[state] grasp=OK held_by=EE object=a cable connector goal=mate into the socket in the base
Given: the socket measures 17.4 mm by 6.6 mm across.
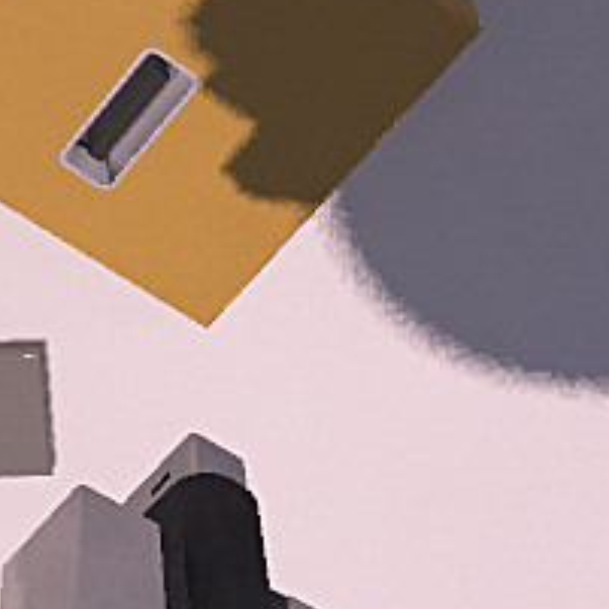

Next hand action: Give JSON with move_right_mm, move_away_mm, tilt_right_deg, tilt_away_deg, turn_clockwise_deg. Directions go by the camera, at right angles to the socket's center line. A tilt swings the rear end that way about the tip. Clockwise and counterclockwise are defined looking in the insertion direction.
{"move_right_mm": 0.0, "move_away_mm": 0.0, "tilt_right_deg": 0, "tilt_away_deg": 0, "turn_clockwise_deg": 0}
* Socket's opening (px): x=128, y=120
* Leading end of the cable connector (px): x=161, y=504
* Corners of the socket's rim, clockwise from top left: x=150, y=49, x=196, y=81, x=107, y=188, x=61, y=159
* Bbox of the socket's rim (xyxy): [61, 49, 196, 188]
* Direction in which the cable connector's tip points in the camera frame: [-0.10, -0.68, 0.73]
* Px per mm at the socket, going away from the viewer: 7.7
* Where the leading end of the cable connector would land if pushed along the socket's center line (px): x=128, y=120
